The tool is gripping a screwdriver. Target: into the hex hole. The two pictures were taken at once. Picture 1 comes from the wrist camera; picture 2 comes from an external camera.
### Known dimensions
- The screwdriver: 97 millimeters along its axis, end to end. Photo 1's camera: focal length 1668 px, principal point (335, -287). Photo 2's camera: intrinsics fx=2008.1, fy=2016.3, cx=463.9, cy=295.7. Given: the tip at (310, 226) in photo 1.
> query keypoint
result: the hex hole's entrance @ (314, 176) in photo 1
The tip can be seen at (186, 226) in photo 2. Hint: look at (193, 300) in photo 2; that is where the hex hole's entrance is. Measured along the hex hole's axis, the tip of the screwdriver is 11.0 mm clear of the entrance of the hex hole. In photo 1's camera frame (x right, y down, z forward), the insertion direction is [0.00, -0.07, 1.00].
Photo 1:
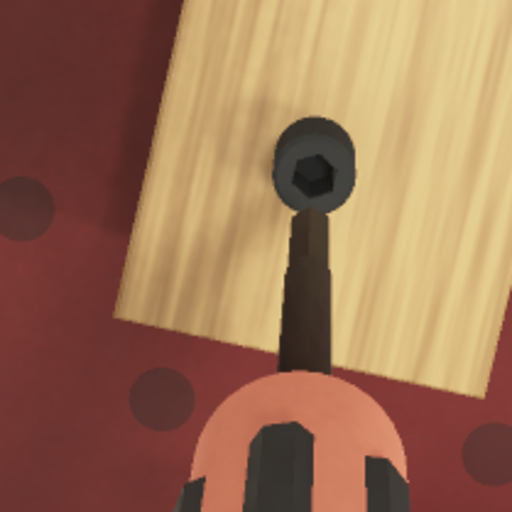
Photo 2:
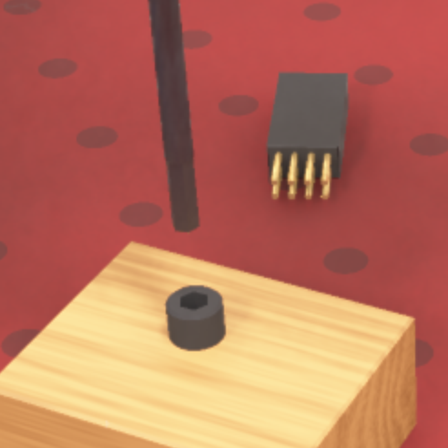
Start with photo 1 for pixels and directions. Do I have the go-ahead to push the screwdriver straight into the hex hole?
Not yet. Turn the screwdriver 12.7° clockwise, as seen from its tail end. Then push it straight in.
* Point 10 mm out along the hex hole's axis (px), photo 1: (312, 220)
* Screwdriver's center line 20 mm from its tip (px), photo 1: (305, 340)
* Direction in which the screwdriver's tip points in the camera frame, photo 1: [0.00, -0.07, 1.00]
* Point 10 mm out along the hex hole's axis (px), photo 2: (187, 233)
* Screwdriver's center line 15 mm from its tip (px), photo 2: (175, 119)
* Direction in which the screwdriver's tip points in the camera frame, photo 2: [0.00, 0.80, 0.60]
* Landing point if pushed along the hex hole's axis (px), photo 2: (193, 299)
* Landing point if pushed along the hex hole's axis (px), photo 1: (312, 177)

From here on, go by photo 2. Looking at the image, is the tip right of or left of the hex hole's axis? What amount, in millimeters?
0.1 mm left
